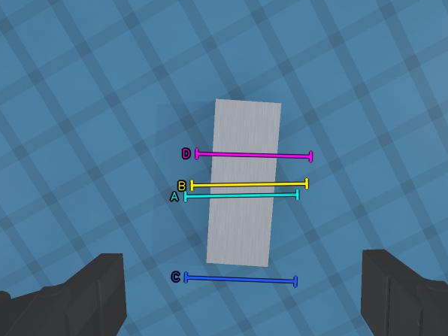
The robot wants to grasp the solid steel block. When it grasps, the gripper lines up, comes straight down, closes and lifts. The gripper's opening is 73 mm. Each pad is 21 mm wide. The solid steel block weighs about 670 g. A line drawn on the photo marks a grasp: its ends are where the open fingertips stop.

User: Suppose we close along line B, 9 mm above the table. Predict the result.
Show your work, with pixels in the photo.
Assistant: Open fingertips: (191, 185) and (306, 183)
Way in: clear.
The fingers overlap it by 13 mm from their tips.
Width at the pads: 38 mm
Once gripped, the pads press on it head-on.
Weight: about 670 g
Center of mass: (242, 182), 2 mm horizontally from the middle of where it's gripped
The pads can hold that.
Answer: It's held firmly, and lifts cleanly.
